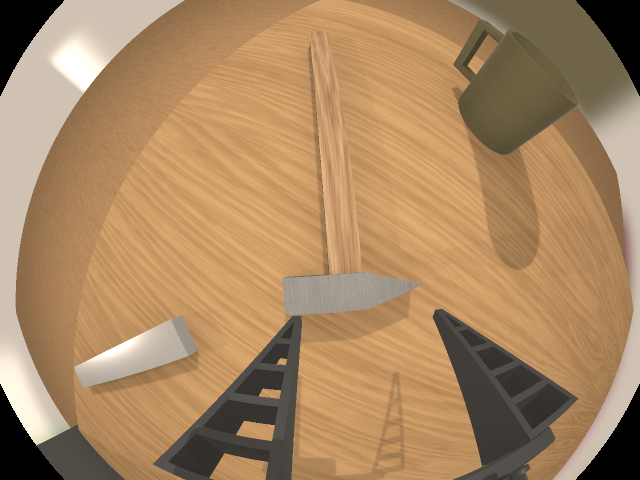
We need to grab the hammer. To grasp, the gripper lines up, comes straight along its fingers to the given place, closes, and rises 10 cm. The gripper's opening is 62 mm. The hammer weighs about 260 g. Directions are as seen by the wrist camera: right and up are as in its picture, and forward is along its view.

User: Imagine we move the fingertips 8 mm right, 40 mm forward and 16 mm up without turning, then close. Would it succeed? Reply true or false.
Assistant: false

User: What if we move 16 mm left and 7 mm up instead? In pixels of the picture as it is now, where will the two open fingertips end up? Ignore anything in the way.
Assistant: (265, 303) and (405, 301)

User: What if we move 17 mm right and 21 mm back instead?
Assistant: (345, 340) and (486, 322)

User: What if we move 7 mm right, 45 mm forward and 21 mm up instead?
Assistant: (319, 261) and (413, 260)
